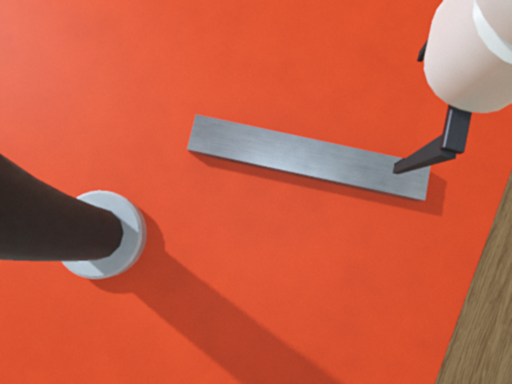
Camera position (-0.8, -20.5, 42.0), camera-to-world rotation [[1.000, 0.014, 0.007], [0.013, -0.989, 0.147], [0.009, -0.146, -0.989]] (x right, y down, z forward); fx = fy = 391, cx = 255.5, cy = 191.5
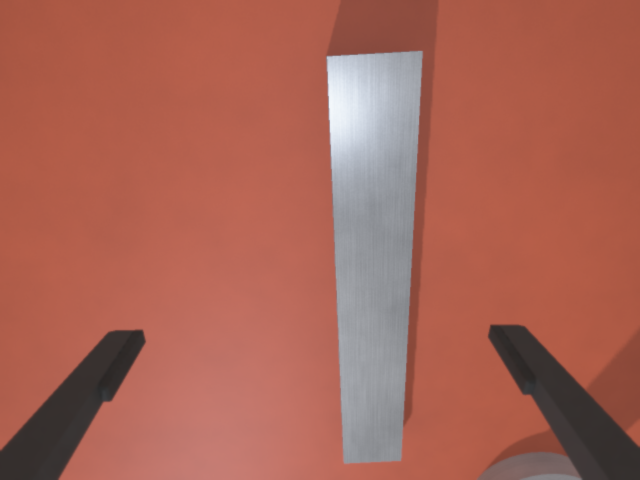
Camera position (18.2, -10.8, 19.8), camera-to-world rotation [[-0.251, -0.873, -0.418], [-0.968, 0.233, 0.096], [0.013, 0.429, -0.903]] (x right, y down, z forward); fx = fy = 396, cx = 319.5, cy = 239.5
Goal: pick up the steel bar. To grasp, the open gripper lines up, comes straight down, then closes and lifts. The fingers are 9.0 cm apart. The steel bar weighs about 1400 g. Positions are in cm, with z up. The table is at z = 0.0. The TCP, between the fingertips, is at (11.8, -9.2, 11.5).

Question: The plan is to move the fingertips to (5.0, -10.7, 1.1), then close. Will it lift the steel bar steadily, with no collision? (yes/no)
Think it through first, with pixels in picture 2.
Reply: Open fingertips: (293, 303) and (451, 301)
Their height above the table: 1.1 cm
Way in: clear.
The fingers overlap it by 0.7 cm from their tips.
Width at the pads: 3.9 cm
Once gripped, the pads press on it head-on.
Weight: about 1400 g
Center of mass: (371, 300), 0.1 cm horizontally from the middle of where it's gripped
The pads can hold that.
Answer: yes

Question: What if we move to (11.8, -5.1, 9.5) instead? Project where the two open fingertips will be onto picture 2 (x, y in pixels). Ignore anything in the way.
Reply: (48, 322) and (332, 318)

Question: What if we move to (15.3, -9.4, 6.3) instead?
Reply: (163, 156) and (427, 154)

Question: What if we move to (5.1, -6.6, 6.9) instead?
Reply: (196, 398) and (399, 395)

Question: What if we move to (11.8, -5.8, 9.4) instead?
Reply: (71, 315) and (355, 311)
